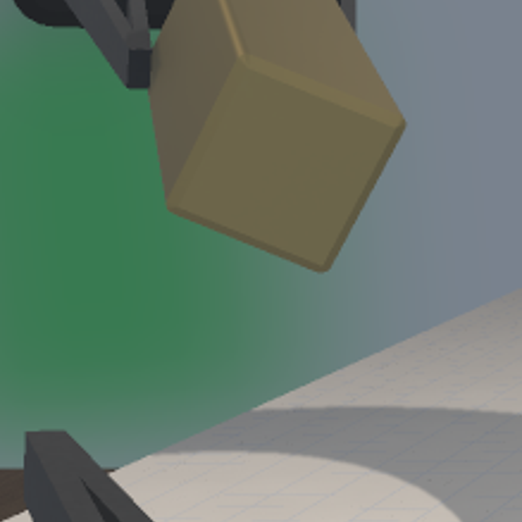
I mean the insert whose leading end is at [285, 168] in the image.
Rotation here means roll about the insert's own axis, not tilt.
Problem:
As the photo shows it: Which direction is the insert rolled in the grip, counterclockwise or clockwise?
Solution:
Clockwise
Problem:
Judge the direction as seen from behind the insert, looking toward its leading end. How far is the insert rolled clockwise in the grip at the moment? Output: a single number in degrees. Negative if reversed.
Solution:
-21.2
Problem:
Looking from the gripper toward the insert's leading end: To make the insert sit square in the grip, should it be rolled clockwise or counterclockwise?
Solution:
Clockwise
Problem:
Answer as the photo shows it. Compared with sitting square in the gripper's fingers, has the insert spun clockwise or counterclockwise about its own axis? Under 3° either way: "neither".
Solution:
Clockwise
